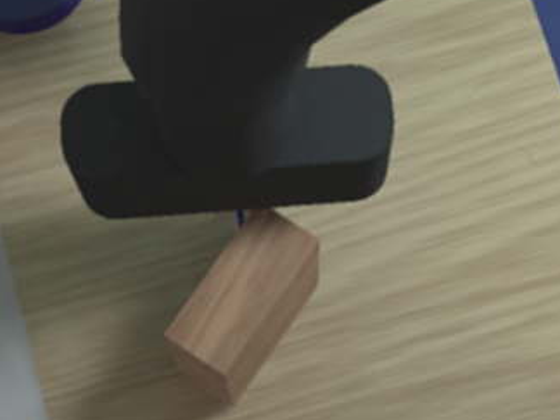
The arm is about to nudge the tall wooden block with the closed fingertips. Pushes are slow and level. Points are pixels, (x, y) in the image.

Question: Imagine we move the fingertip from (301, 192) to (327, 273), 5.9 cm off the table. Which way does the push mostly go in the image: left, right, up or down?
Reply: down

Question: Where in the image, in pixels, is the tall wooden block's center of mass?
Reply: (245, 308)

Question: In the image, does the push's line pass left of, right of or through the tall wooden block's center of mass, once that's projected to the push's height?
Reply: Right of it

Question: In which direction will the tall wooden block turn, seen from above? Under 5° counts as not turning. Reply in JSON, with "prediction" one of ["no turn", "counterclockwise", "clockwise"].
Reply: {"prediction": "clockwise"}
